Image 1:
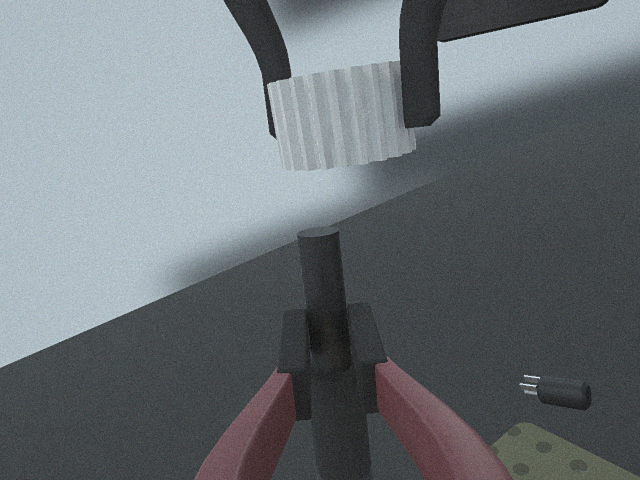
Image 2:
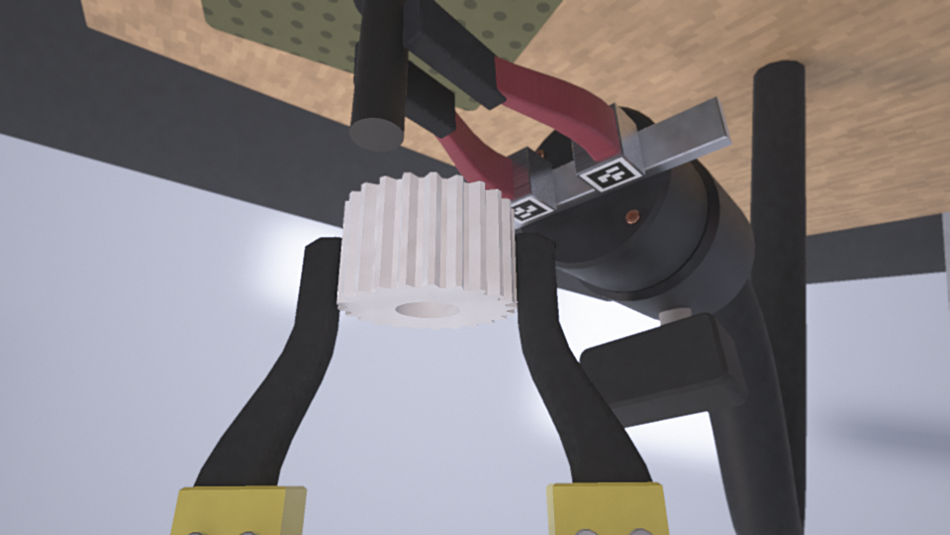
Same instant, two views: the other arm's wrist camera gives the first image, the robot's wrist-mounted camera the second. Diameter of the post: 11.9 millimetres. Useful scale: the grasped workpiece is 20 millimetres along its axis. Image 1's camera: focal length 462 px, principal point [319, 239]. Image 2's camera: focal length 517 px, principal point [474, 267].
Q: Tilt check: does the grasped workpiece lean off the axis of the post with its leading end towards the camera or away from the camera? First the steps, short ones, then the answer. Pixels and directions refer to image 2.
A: Leading end at [430, 213]
20 mm back along its center line: [428, 308]
If it were straight, that would be at [428, 306]
The difference has a component of 2.5 px away from the camera
At about 1.72 px/mm, that's 2.5 / 1.72 = 1.5 mm
Its tail end leans asin(1.5 / 20) = 4° that way, so its leading end points towards the camera
So: Towards

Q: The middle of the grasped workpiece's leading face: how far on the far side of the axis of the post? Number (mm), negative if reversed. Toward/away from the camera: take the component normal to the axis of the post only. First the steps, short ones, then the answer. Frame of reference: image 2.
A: Image 2: leading end at [430, 213], post at [376, 135]
Image 1: leading end at [348, 157], post at [317, 231]
Let g be the gap along the axis, d the offset away from image 2's camera, and s the offset to the right in image 2
s ≈ 12.2 mm
In image 2 it looks 14.1 mm out along the axis: 0.8 g + 0.6 d - 0.04 s = 14.1
In image 1 it looks 17.9 mm out along the axis: 0.98 g - 0.14 d - 0.17 s = 17.9
Solving: g = 20.0 mm, d = -2.4 mm
So: -2.4

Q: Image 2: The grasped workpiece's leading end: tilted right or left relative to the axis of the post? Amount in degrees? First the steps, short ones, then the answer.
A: Leading end at [430, 213]
20 mm back along its center line: [428, 308]
If it were straight, that would be at [428, 306]
The difference has a component of 0.7 px right
At about 5.25 px/mm, that's 0.7 / 5.25 = 0.1 mm
Its tail end leans asin(0.1 / 20) = 0° that way
So: 0 deg
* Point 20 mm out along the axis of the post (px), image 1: [309, 159]
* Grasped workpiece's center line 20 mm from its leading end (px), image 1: [336, 74]
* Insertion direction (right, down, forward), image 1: [0.11, 0.97, 0.24]
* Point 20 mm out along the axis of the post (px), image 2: [370, 215]
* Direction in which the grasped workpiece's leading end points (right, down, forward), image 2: [0.00, -0.94, 0.33]
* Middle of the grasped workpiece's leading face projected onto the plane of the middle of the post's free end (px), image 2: [432, 133]
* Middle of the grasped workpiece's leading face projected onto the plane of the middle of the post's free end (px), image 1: [355, 233]

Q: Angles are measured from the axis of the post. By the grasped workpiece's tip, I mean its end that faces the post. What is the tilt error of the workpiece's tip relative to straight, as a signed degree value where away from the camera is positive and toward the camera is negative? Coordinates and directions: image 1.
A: +3°
